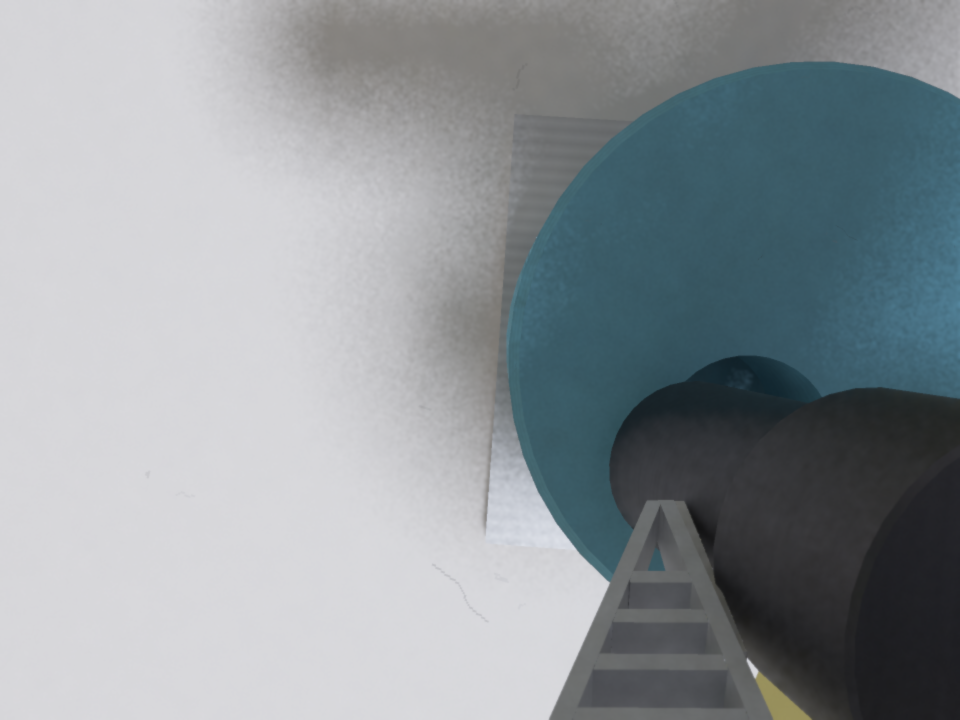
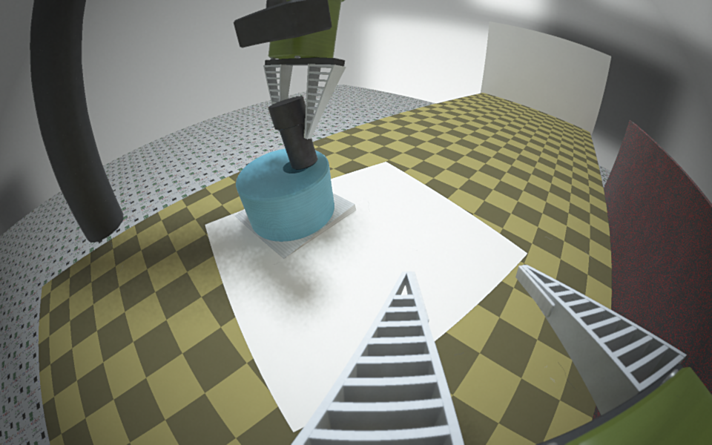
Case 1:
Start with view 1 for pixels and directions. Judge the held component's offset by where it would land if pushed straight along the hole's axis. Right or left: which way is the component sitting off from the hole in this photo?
left
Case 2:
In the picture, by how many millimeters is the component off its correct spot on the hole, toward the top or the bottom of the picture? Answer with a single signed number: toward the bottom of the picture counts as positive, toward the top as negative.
+3.3 mm
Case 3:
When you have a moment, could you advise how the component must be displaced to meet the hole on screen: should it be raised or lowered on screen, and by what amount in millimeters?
Raised, 3.3 mm
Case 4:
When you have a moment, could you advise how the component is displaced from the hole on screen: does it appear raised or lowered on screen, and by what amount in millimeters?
Lowered, 3.3 mm
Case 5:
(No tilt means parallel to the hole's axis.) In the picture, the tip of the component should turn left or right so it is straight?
right
